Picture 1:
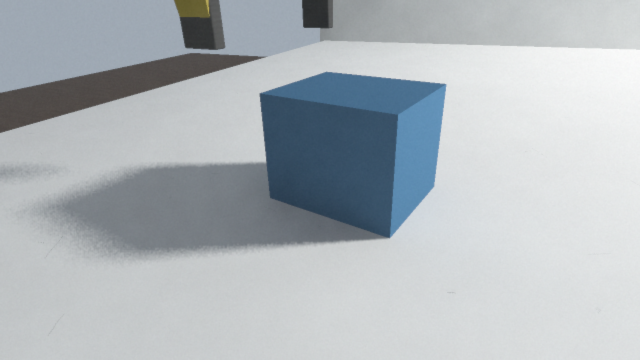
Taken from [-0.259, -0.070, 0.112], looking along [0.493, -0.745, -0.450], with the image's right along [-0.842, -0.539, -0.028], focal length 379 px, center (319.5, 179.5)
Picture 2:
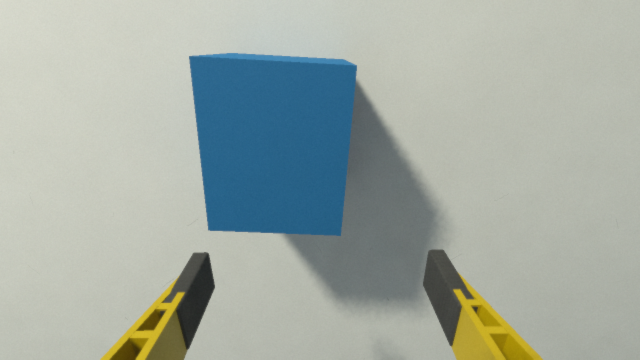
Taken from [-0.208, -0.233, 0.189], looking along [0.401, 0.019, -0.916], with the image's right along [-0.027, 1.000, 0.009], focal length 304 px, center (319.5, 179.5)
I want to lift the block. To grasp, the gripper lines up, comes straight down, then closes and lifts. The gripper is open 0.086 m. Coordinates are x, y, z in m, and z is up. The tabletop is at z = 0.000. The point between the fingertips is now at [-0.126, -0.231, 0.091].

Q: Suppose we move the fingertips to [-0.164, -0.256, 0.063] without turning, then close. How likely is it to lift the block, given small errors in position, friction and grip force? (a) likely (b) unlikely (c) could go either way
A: c

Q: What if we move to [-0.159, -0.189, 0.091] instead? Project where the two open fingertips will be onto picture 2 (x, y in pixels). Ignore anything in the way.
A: [317, 198] and [553, 195]

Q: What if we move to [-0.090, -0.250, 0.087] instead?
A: [182, 324] and [368, 322]

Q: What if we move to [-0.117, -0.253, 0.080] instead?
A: [172, 268] and [364, 266]
